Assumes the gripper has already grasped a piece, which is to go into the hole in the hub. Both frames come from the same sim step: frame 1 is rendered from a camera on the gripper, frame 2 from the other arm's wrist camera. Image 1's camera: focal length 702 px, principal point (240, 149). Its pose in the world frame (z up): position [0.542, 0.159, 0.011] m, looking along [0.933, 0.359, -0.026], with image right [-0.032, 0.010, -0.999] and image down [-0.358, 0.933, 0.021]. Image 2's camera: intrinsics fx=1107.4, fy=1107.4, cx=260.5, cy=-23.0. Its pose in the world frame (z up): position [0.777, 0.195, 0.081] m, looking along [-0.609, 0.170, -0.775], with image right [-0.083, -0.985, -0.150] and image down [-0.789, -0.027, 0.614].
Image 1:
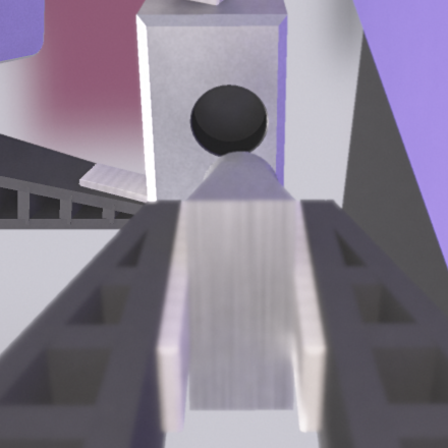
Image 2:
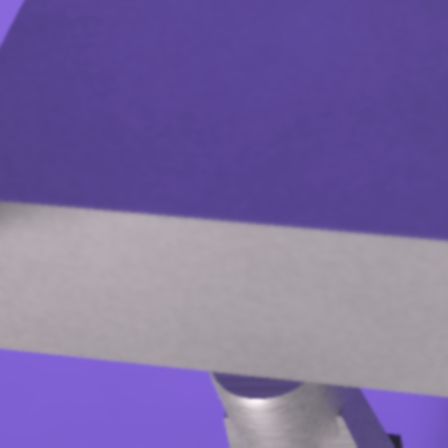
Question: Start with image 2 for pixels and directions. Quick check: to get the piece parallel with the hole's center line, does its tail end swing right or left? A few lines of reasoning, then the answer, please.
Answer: Tip at (267, 345)
10 mm back along its center line: (287, 397)
If it were straight, that would be at (270, 396)
The difference has a component of 17.3 px right
At about 8.29 px/mm, that's 17.3 / 8.29 = 2.1 mm
Its tail end leans asin(2.1 / 10) = 12° that way, so its tip points left
Answer: left

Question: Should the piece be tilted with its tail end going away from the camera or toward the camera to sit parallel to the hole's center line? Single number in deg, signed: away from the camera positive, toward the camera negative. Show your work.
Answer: Tip at (267, 345)
10 mm back along its center line: (287, 397)
If it were straight, that would be at (270, 396)
The difference has a component of 2.6 px toward the camera
At about 7.44 px/mm, that's 2.6 / 7.44 = 0.3 mm
Its tail end leans asin(0.3 / 10) = 2° that way, so its tip points away from the camera
Answer: 2

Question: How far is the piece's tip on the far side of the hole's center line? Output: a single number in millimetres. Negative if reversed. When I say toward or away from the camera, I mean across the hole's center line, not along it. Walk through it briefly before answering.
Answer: Image 2: tip at (267, 345), hole at (295, 219)
Image 1: tip at (240, 188), hole at (229, 122)
Let g be the gap along the axis, d the offset away from image 2's camera, and s the offset to the right in image 2
s ≈ -3.6 mm
In image 2 it looks 14.2 mm out along the axis: 0.66 g - 0.75 d - 0.02 s = 14.2
In image 1 it looks 2.6 mm across the axis (right is positive): 0.99 d + 0.12 s = 2.6
Solving: g = 24.9 mm, d = 3.1 mm
Answer: 3.1
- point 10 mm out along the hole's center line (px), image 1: (228, 139)
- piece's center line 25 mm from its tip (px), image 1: (240, 228)
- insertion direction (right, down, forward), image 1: [0.00, -0.40, 0.92]
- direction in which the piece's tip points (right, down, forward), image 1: [0.00, -0.19, 0.98]
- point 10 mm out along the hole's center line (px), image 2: (297, 284)
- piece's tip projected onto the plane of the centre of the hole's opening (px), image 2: (259, 198)
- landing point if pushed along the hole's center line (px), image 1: (240, 138)

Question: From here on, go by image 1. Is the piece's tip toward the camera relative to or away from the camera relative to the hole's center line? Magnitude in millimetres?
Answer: 4.0 mm away

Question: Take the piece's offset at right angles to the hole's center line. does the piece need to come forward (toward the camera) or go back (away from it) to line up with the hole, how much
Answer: forward, 4.0 mm
